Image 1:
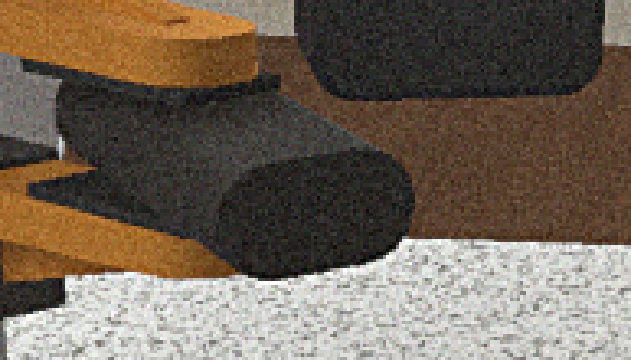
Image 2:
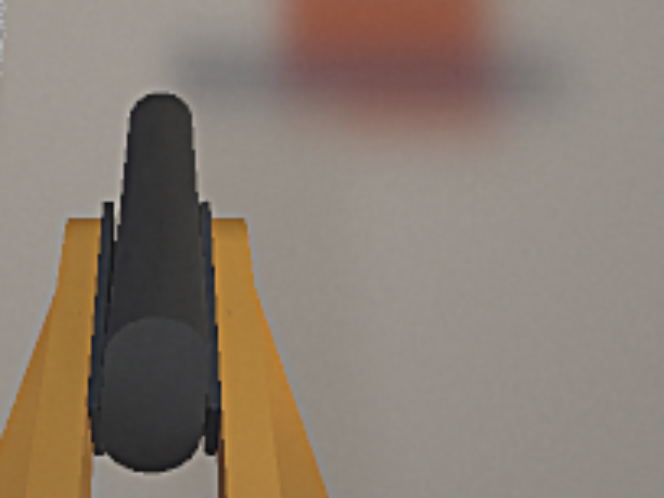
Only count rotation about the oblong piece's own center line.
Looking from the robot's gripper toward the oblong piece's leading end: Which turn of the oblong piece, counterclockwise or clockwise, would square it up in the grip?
Counterclockwise

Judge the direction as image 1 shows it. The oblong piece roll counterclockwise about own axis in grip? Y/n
Yes

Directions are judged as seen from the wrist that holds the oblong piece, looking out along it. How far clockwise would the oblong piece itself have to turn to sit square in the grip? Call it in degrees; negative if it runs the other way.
-5

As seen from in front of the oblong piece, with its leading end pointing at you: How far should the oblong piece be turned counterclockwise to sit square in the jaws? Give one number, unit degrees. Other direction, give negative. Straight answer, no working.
-5

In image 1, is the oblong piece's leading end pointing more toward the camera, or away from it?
Toward
